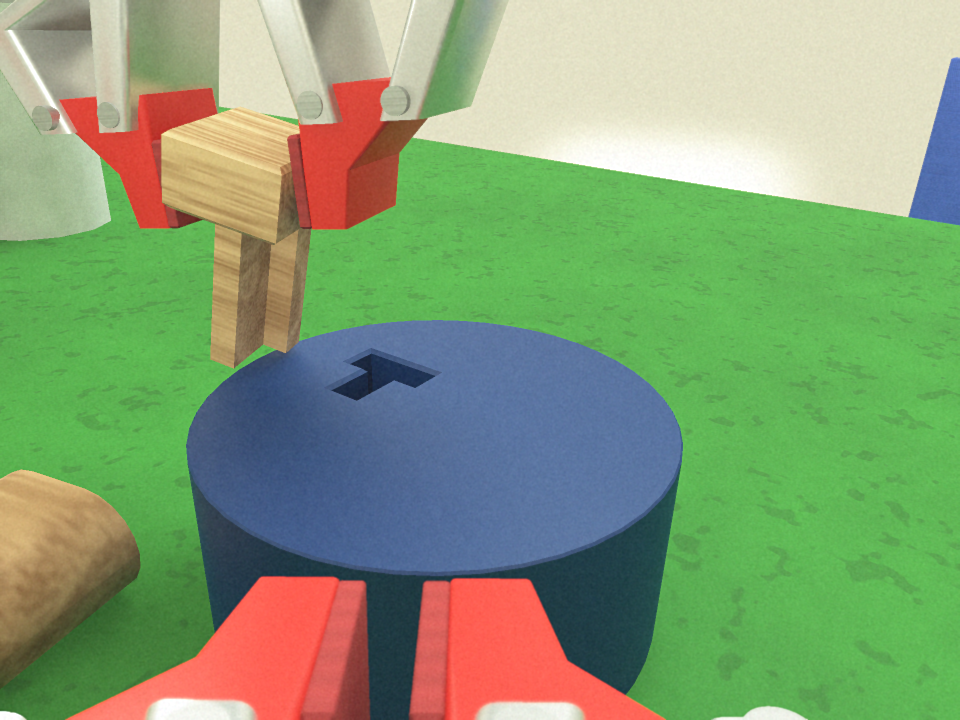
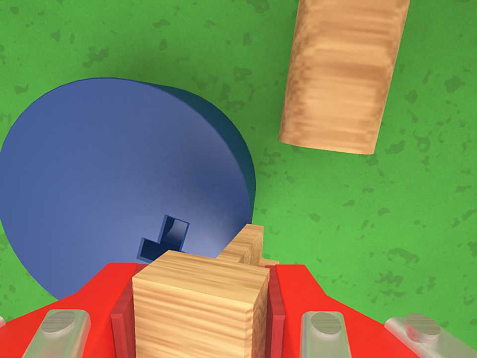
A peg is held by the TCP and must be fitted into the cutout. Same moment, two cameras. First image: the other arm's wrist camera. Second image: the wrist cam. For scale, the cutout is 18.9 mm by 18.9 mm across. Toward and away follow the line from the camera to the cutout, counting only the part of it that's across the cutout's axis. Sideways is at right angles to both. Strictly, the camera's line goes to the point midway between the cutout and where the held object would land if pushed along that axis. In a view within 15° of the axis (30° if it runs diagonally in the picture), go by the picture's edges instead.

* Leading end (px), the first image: [244, 345]
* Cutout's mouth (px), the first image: [374, 376]
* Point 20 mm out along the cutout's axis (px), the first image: [371, 287]
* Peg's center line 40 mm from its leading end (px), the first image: [256, 173]
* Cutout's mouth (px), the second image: [169, 244]
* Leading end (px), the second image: [254, 249]
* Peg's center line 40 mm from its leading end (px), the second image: [203, 325]
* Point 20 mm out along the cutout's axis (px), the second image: [147, 276]
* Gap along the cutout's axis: 2.9 mm
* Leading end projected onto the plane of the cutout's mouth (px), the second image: [254, 244]
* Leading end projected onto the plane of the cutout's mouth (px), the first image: [246, 357]
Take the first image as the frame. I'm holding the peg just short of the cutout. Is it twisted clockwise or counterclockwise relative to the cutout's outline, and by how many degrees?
Counterclockwise, 18 degrees.
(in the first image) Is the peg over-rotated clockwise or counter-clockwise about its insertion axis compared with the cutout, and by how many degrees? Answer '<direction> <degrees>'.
counter-clockwise 18
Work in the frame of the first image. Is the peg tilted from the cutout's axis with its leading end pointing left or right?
Left
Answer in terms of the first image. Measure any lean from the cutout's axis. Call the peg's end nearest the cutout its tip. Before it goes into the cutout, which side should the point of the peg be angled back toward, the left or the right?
It should be angled back toward the right.
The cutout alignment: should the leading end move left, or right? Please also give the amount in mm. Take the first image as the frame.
Right, 26.8 mm
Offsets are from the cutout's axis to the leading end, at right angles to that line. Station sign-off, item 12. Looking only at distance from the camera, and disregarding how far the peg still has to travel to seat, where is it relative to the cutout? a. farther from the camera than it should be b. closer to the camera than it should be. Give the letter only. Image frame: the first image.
a
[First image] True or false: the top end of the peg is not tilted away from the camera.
True
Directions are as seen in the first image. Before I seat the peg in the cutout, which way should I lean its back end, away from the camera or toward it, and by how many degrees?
Away from the camera, by 10 degrees.
